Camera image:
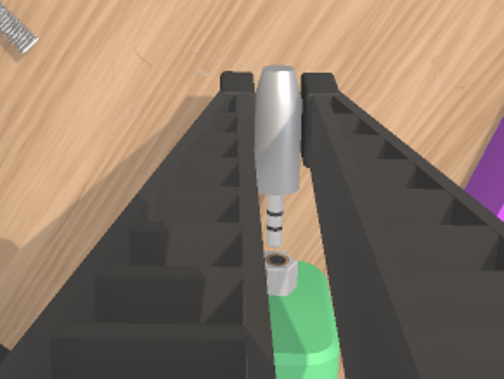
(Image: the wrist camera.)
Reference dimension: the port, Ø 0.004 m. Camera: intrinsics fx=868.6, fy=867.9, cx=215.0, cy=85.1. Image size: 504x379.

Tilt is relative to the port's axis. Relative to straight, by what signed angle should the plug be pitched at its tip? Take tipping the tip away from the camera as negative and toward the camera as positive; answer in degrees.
-6°

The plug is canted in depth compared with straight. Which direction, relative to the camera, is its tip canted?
Toward the camera

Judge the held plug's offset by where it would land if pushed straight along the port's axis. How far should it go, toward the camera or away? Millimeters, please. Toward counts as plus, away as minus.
-8.4 mm

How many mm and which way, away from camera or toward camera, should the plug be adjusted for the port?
8.4 mm away from the camera.

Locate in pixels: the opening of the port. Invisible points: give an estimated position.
(277, 259)

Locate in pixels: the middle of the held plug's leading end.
(274, 245)

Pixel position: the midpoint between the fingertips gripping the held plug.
(276, 106)

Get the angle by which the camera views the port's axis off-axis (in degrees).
59

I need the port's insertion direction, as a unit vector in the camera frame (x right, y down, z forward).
[-0.01, 0.94, 0.33]

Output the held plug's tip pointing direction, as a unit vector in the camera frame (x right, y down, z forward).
[-0.01, 0.97, 0.24]

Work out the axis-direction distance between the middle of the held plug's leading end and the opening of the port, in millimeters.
8.6

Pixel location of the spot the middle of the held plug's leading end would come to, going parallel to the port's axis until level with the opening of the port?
(273, 278)
